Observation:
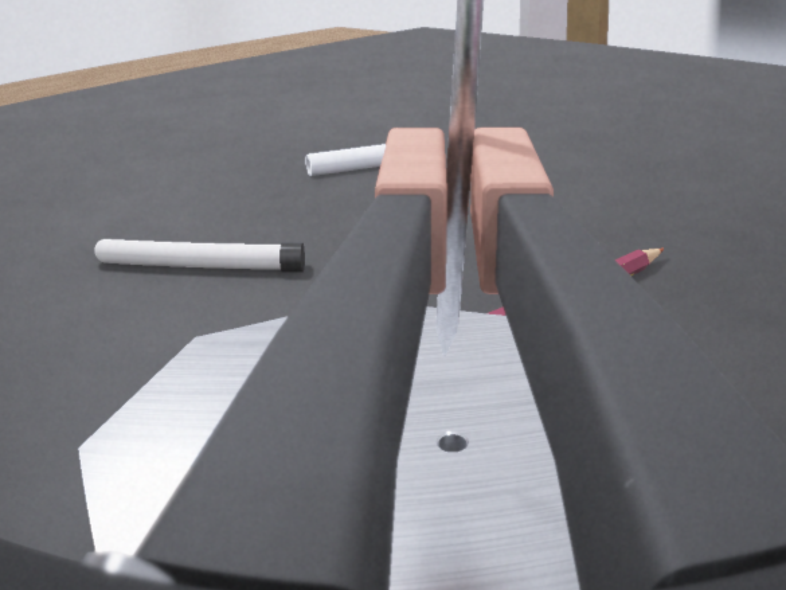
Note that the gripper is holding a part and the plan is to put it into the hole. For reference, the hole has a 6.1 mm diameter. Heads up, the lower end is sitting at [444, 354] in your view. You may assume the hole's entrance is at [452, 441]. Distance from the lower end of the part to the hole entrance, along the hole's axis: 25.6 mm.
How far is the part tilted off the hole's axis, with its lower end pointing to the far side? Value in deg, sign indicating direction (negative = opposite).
+1.5
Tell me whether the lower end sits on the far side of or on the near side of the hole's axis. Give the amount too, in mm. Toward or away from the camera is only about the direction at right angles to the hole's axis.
near side, 2 mm
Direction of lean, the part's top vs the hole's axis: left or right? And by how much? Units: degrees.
right, 3.3 deg
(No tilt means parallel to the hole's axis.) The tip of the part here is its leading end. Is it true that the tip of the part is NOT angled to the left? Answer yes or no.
no
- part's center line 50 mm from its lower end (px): [463, 111]
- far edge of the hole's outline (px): [452, 432]
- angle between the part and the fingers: 88.4 deg
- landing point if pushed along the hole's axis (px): [443, 446]
